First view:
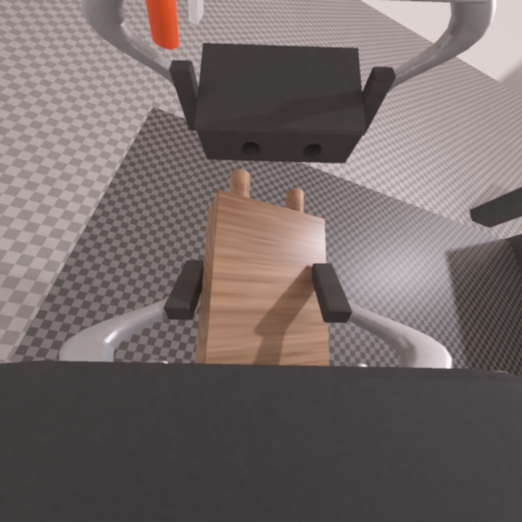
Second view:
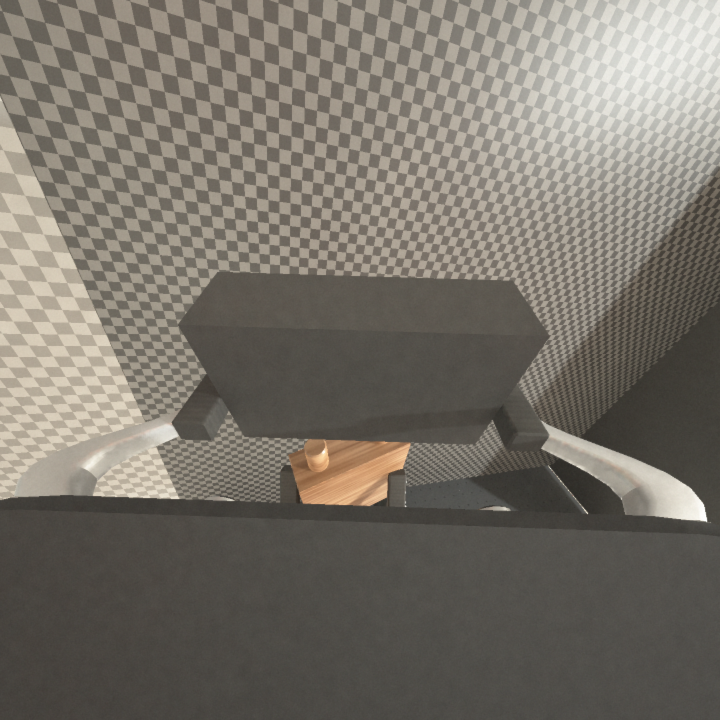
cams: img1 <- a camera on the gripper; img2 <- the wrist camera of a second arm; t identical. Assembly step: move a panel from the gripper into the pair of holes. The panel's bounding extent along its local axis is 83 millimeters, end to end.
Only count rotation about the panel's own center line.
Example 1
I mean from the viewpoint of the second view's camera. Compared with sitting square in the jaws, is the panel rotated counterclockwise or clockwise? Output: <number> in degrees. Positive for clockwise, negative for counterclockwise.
-26
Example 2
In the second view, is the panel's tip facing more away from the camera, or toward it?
toward
